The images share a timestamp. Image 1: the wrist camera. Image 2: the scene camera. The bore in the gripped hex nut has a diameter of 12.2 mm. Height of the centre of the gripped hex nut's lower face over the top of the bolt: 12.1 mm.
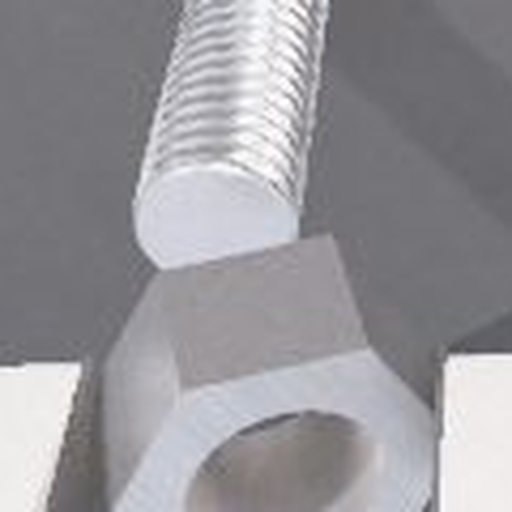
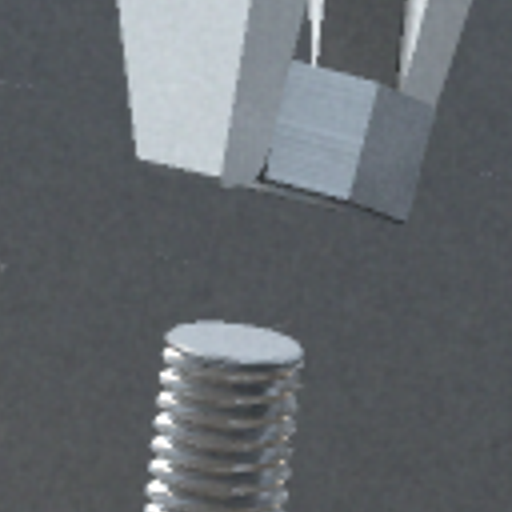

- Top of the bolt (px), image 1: (213, 230)
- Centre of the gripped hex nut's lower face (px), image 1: (253, 363)
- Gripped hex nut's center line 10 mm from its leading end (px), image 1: (284, 486)
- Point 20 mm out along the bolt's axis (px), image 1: (168, 466)
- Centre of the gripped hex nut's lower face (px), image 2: (277, 191)
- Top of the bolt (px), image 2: (235, 340)
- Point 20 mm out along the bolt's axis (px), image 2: (264, 105)
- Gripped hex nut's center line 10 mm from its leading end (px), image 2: (308, 75)
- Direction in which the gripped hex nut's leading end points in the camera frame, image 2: [-0.26, 0.95, -0.16]
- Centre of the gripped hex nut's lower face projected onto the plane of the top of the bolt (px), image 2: (260, 332)
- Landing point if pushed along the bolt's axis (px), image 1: (274, 228)

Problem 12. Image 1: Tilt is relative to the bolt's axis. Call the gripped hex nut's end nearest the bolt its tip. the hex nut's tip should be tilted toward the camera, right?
yes

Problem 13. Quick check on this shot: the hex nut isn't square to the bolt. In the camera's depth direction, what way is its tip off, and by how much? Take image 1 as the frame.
Away from the camera, 4°

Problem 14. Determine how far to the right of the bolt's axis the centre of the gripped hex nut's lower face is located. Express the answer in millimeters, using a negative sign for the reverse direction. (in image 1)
4

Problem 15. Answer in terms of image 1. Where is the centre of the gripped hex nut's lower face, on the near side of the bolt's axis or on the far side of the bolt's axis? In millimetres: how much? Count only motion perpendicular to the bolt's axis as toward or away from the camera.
1 mm to the near side

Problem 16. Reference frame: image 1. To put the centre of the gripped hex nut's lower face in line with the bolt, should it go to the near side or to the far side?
Far side
